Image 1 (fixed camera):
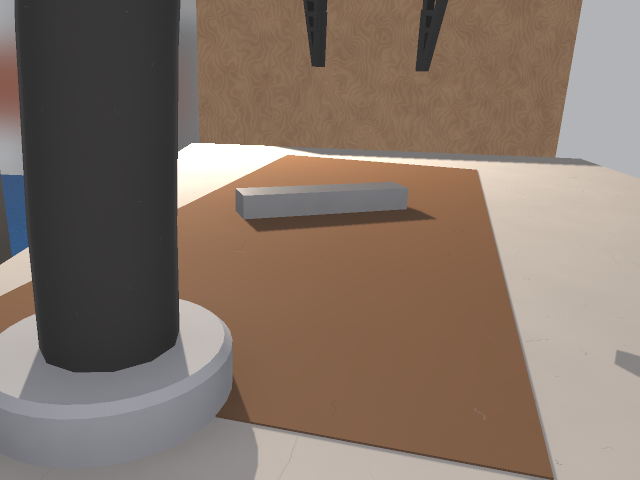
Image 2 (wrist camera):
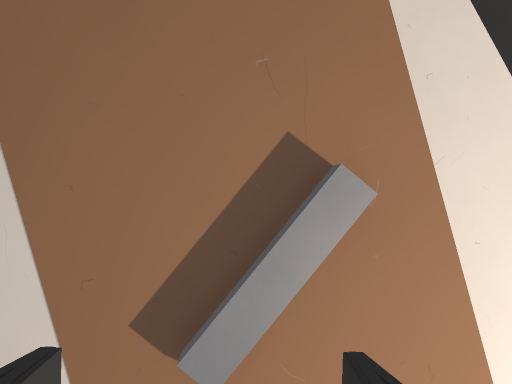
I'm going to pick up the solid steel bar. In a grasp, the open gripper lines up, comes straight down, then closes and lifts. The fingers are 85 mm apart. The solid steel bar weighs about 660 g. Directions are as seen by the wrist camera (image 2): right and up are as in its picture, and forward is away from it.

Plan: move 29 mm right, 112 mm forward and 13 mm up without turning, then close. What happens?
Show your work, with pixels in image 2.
Open fingertips: (207, 255) and (345, 259)
Their height above the table: 10 mm
Way in: clear.
The fingers overlap it by 10 mm from their tips.
Width at the pads: 40 mm
Once gripped, the pads press on it about 30° from head-on.
Weight: about 660 g
Center of mass: (276, 275), 14 mm horizontally from the middle of where it's gripped
That's more twist than the pads can resist.
Answer: It swings in the fingers, since they grip too far from its center of mass.

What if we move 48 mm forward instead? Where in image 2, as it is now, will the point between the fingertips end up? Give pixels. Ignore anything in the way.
(219, 314)

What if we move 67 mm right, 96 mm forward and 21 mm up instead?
(345, 249)

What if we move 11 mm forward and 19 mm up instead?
(208, 293)

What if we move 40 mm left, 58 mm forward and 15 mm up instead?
(135, 274)
